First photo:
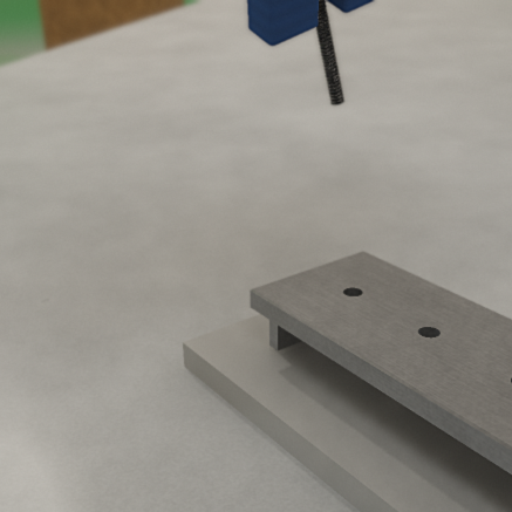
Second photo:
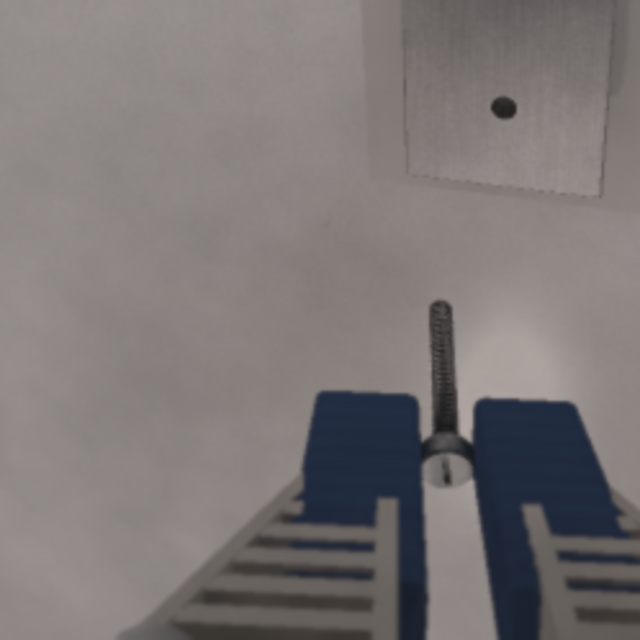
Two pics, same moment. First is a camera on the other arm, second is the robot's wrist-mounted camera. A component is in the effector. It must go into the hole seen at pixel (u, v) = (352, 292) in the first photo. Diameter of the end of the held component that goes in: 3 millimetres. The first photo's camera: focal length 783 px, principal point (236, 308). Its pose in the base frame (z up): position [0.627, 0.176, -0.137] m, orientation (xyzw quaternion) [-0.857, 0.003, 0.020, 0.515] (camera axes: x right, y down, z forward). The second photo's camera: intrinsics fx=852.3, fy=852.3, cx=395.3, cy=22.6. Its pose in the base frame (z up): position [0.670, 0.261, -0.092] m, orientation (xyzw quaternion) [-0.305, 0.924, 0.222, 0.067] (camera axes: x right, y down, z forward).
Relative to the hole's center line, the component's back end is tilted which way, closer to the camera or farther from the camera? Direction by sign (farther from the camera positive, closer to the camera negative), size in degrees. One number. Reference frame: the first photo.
-8
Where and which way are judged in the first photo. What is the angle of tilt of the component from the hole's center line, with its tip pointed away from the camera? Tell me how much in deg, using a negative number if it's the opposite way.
+8
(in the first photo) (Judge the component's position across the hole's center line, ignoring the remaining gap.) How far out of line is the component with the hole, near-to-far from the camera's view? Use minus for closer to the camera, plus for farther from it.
+8.0 mm
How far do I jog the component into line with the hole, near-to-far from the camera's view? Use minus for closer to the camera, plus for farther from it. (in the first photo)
-8.0 mm
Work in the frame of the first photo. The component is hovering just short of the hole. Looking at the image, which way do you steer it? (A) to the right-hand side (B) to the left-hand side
A
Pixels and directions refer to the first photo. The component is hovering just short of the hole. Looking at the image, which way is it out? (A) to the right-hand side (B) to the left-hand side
B
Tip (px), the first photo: (337, 103)
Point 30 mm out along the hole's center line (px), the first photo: (358, 152)
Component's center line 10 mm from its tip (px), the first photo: (328, 53)
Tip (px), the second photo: (440, 308)
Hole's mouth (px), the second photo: (503, 108)
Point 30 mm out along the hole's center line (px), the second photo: (469, 216)
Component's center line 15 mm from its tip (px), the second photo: (444, 407)
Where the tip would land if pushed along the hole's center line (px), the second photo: (489, 154)
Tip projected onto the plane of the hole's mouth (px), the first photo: (333, 275)
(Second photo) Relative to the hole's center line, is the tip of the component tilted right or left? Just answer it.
Left
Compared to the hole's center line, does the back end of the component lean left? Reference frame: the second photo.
No
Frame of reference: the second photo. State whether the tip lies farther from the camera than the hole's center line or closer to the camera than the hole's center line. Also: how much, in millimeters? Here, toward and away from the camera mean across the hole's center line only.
9.0 mm farther
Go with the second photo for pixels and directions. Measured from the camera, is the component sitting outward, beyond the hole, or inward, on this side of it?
Outward
